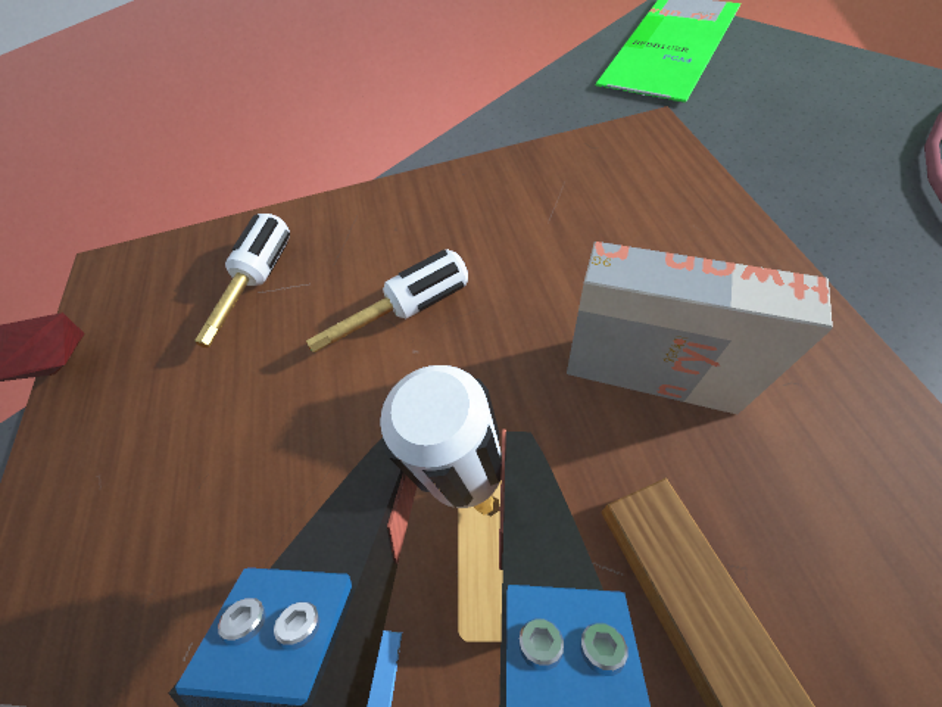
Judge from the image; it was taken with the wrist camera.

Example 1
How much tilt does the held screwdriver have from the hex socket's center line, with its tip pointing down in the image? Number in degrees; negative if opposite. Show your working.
Tip at (484, 504)
50 mm back along its center line: (461, 462)
If it were straight, that would be at (470, 462)
The difference has a component of 0.8 px up in the image
At about 3.96 px/mm, that's 0.8 / 3.96 = 0.2 mm
Its upper end leans asin(0.2 / 50) = 0° that way
Final answer: 0
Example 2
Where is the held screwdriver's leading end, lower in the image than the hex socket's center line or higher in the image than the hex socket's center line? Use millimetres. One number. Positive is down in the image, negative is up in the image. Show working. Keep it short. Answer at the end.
Tip at (484, 504), hex socket at (490, 505)
Gap along the axis ≈ 5.8 mm
Pushed straight in, it lands at (485, 508)
Its miss has a component of 2.9 px down in the image
Scale that way ≈ 2.89 px/mm
Offset = 2.9 / 2.89 = 1.0 mm
Final answer: 1.0
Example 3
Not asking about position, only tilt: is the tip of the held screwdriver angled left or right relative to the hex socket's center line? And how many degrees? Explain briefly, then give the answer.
Tip at (484, 504)
50 mm back along its center line: (461, 462)
If it were straight, that would be at (470, 462)
The difference has a component of 9.1 px left
At about 3.98 px/mm, that's 9.1 / 3.98 = 2.3 mm
Its upper end leans asin(2.3 / 50) = 3° that way, so its tip points right
Final answer: right, 3 degrees
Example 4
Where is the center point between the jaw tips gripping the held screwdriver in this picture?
(461, 445)
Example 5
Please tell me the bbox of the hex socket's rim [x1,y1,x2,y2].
[480, 494, 499, 515]
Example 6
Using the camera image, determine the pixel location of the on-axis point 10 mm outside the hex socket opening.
(488, 499)
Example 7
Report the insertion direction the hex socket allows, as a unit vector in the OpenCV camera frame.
[0.10, 0.51, 0.85]
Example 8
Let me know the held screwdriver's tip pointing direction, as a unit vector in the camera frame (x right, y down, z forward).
[0.15, 0.51, 0.85]
